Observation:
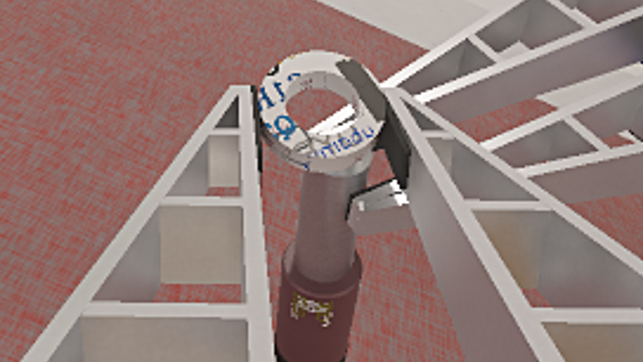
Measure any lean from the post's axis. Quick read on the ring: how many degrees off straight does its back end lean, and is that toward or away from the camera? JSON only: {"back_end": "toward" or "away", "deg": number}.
{"back_end": "toward", "deg": 14}
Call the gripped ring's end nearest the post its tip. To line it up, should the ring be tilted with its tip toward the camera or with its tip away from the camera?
Tilt it 14° with its tip toward the camera.
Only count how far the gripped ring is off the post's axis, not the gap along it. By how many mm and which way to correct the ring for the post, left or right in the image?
4.9 mm right
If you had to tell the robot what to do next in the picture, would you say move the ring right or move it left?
I'd say move it right.
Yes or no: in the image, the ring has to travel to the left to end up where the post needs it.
No
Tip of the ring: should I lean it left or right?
Right.
